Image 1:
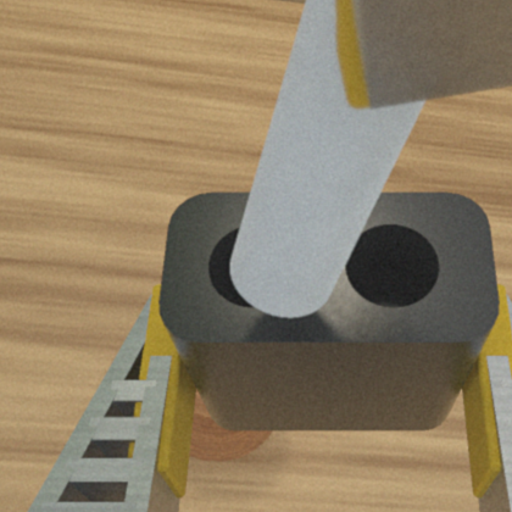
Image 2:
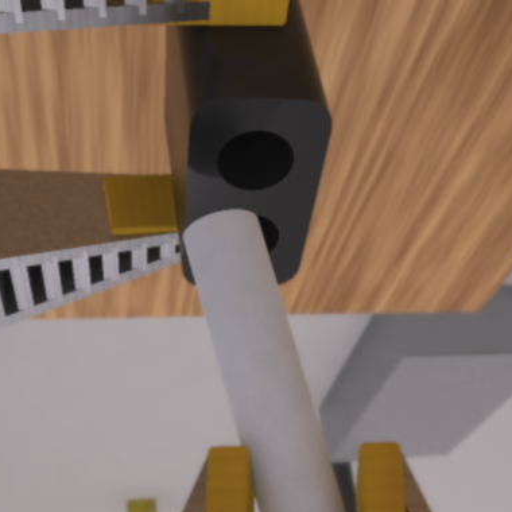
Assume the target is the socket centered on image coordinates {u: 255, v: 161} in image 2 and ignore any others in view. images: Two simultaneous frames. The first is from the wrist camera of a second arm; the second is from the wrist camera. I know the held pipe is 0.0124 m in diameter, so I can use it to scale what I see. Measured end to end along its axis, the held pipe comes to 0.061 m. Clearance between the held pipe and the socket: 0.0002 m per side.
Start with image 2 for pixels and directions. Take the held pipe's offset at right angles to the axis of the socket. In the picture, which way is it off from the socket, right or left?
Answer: left

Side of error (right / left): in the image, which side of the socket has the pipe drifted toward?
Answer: Left

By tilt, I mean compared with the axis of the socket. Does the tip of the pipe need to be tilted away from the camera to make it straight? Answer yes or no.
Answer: yes

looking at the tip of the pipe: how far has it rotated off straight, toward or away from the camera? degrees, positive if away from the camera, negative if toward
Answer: -18°

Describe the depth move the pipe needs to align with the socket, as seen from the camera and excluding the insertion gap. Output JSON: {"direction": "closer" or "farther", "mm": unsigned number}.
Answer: {"direction": "closer", "mm": 2.9}

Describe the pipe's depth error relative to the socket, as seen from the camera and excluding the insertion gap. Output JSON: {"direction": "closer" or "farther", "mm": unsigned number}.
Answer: {"direction": "farther", "mm": 2.9}

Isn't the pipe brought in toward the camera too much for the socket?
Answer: No

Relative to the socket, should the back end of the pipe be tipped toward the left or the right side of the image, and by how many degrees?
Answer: Toward the left side, 6 degrees

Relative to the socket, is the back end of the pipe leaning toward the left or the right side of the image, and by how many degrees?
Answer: Toward the right side, 6 degrees

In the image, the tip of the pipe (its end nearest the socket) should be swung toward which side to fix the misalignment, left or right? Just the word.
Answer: right
